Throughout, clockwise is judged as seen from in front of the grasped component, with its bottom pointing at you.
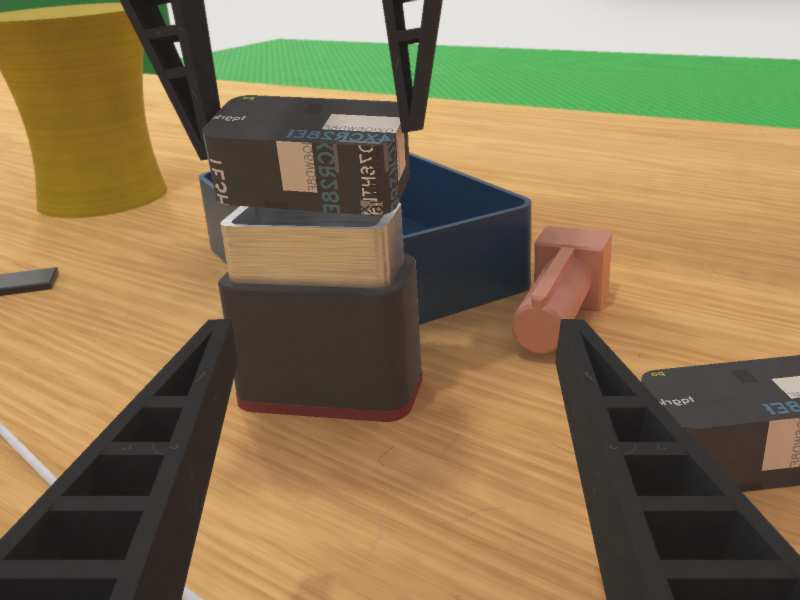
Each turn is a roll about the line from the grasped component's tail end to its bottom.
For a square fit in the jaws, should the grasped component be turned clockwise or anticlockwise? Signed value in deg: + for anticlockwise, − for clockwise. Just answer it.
-5
